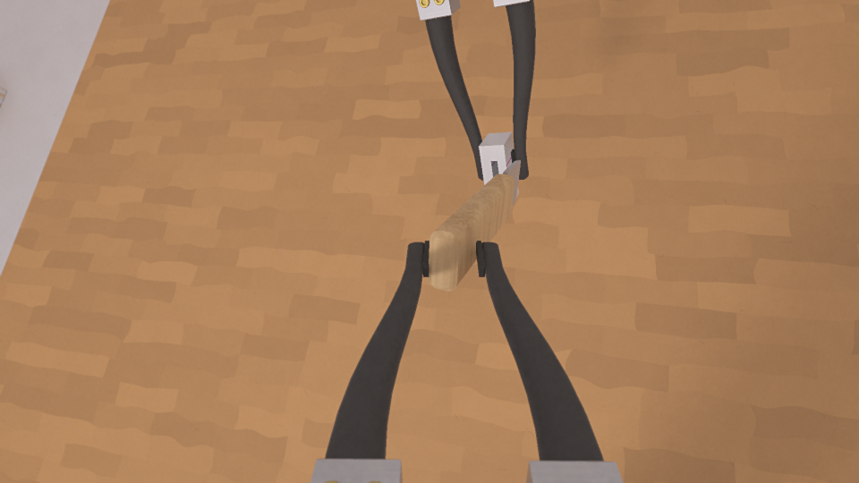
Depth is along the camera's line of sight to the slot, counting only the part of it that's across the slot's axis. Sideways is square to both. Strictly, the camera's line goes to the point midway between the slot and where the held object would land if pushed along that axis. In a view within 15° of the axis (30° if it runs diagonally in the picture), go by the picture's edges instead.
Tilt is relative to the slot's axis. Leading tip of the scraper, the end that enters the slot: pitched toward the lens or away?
Away
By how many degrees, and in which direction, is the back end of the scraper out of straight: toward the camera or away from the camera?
9°, toward the camera
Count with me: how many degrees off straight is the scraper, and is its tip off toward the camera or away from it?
9 degrees, away from the camera.
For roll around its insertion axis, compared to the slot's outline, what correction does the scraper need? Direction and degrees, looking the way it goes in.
Counterclockwise 10°
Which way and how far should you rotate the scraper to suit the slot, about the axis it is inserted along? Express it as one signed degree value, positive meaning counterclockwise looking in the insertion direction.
+10°
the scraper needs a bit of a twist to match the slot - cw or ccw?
ccw
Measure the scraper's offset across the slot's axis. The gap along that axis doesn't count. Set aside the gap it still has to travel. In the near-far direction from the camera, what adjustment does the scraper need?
Move it farther from the camera.
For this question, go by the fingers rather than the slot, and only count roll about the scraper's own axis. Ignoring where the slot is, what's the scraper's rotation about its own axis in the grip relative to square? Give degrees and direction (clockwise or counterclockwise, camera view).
3° clockwise
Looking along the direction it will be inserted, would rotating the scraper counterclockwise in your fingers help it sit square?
Yes
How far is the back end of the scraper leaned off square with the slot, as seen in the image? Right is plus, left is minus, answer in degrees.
-5°
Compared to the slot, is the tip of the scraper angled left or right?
Right.
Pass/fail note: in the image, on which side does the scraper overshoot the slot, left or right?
Right
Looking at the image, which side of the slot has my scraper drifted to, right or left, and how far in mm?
Right, 10 mm
